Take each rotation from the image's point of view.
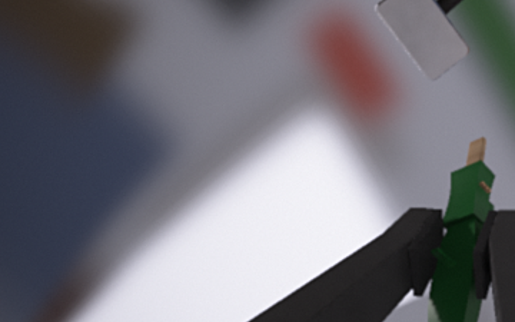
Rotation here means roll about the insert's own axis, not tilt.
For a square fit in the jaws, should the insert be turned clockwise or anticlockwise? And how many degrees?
Clockwise, 29°
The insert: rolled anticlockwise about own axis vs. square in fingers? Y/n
Yes
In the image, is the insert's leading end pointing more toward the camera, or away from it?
Away
